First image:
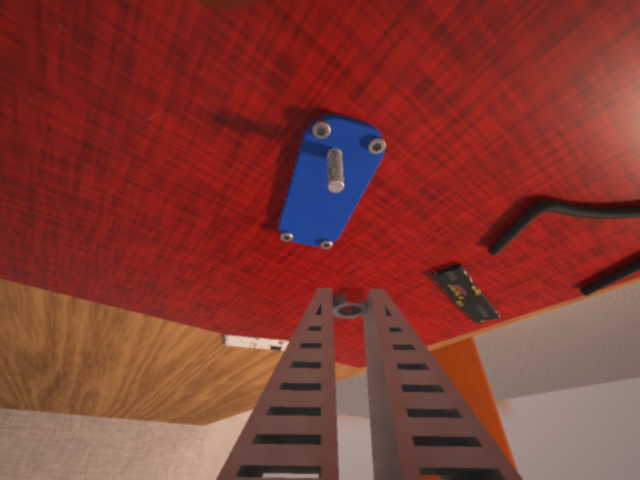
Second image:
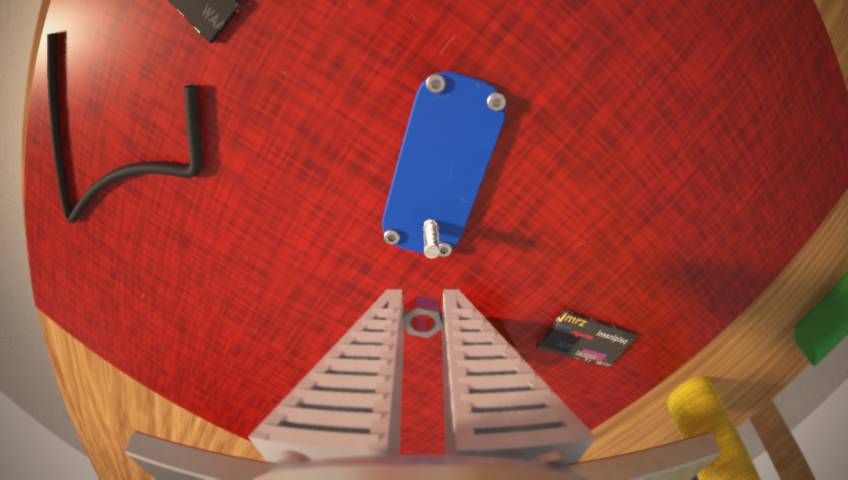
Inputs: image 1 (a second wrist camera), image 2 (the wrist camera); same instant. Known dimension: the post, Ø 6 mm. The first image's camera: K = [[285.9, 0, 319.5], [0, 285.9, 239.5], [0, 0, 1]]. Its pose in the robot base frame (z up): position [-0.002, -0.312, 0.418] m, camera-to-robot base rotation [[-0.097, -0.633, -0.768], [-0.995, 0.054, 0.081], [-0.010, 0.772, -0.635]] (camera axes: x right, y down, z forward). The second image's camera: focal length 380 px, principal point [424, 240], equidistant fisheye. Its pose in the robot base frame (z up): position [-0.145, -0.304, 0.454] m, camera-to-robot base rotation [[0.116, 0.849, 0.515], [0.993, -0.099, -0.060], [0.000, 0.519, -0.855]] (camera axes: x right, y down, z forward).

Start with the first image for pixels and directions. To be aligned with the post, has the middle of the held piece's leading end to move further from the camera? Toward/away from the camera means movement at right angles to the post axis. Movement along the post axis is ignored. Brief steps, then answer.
The first image: leading end at [348, 294], post at [335, 186]
The second image: leading end at [423, 310], post at [431, 252]
Let g be the gap along the axis, d the offset away from the first image's camera, and s the offset to the right in the first image
s ≈ 2.3 mm
In the first image it looks 31.0 mm out along the axis: 0.64 g + 0.76 d - 0.01 s = 31.0
In the second image it looks 15.5 mm out along the axis: 0.55 g - 0.84 d + 0.06 s = 15.5
Solving: g = 39.5 mm, d = 7.6 mm
Answer: No
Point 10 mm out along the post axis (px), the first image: [336, 206]
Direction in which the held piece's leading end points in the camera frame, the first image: [-0.02, -0.77, 0.63]
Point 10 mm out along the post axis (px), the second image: [432, 268]
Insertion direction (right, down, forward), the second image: [0.00, -0.52, 0.85]
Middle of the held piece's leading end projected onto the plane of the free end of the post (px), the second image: [423, 235]
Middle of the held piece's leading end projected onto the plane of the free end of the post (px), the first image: [342, 201]
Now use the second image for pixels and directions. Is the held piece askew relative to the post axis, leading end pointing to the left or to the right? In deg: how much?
2 degrees right
